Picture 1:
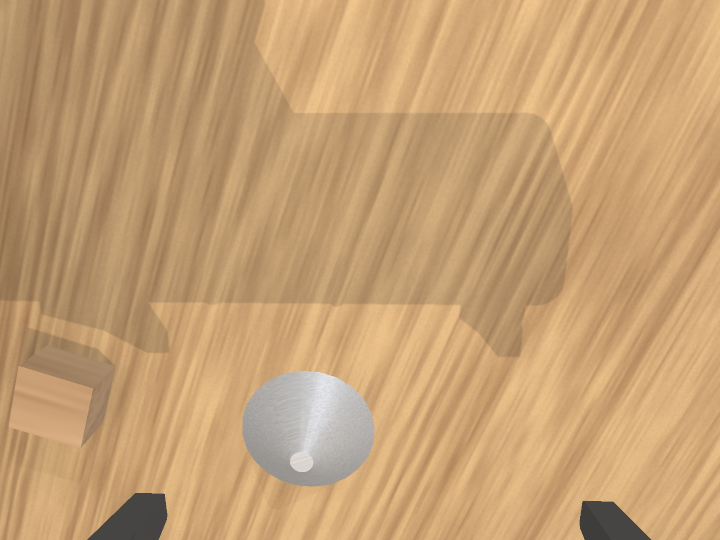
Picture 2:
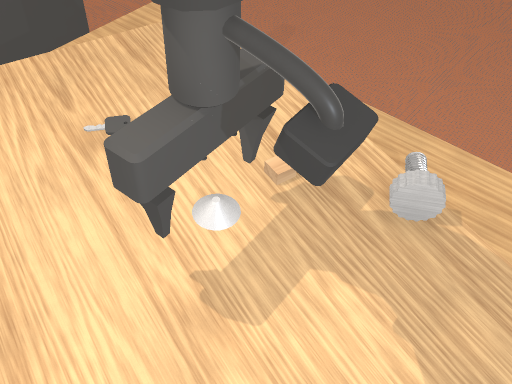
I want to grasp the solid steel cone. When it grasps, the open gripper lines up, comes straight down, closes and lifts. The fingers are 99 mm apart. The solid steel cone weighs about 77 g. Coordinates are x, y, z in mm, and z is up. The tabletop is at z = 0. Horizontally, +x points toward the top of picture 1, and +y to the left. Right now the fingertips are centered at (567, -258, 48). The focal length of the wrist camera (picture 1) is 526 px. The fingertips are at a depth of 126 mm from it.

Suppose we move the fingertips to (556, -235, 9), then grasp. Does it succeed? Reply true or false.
false

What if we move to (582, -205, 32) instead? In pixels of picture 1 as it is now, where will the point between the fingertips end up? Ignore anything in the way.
(171, 413)

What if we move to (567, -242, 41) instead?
(310, 488)
